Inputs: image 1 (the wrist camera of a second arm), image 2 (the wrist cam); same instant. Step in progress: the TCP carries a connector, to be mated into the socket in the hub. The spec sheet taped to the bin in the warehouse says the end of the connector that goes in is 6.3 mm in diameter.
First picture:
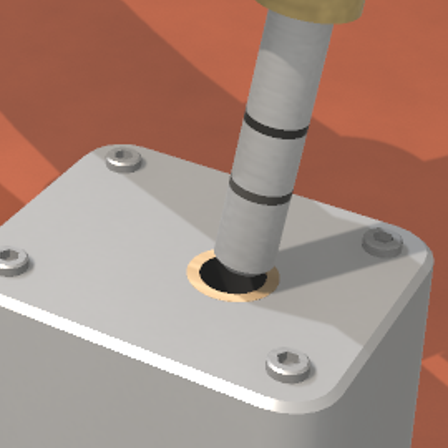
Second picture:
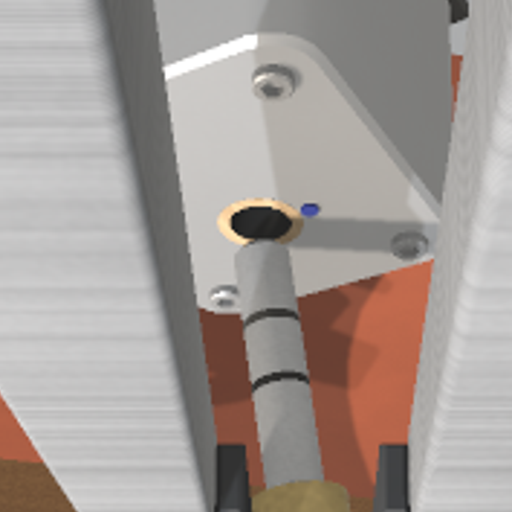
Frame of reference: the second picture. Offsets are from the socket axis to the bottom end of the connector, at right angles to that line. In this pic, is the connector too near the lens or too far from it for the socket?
Too far
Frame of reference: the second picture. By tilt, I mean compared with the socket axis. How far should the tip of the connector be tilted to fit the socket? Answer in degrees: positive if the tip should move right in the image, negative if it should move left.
+8.3°
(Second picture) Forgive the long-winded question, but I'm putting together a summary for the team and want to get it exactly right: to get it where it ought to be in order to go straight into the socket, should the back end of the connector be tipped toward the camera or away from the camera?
Toward
